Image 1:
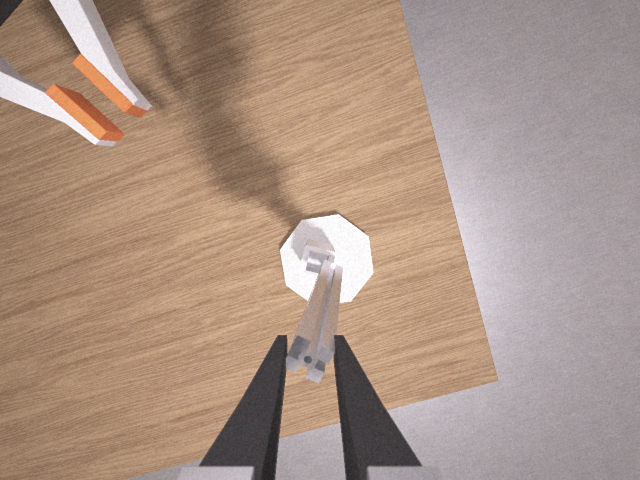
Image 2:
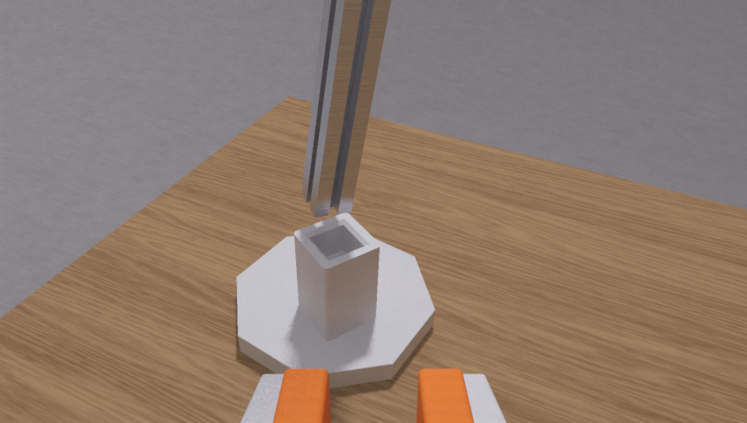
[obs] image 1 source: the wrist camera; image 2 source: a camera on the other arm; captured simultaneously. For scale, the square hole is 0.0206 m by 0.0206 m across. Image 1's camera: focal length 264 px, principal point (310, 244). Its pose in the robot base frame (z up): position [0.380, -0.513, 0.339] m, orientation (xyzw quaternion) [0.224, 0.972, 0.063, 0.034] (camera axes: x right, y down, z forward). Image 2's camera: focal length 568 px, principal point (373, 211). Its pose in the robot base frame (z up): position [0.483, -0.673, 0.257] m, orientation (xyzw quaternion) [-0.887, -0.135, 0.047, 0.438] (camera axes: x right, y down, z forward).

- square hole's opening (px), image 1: (317, 263)
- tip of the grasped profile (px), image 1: (329, 272)
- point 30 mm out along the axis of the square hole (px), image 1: (316, 270)
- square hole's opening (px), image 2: (336, 239)
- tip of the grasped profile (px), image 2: (326, 202)
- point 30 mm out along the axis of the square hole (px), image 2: (336, 191)
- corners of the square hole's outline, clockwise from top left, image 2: (309, 234), (343, 221), (364, 243), (329, 257)
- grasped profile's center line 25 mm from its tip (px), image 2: (332, 162)
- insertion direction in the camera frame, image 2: [-0.03, 0.79, 0.61]
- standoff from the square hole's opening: 13.5 mm
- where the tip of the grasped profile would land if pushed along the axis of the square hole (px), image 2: (326, 222)
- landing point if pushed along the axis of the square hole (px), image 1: (329, 269)
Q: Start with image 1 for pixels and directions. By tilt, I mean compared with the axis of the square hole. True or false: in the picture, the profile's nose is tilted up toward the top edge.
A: True
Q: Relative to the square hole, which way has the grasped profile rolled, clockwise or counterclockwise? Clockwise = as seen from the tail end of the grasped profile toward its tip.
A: clockwise
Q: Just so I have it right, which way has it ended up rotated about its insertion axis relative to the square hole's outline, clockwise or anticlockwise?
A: Clockwise
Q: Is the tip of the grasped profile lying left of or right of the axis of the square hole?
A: right
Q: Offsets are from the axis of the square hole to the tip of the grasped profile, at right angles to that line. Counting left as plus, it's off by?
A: -13.1 mm
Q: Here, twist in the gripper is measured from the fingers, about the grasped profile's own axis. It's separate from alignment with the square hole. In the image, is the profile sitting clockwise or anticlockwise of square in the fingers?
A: clockwise
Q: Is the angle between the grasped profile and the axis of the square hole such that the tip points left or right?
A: right
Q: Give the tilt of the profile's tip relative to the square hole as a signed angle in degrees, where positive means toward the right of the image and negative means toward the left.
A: +6°
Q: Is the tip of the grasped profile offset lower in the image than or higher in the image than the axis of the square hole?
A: lower
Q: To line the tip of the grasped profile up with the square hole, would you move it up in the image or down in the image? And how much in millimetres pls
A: 5.5 mm up
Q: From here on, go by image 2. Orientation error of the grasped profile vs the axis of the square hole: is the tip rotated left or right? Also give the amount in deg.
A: 8° left
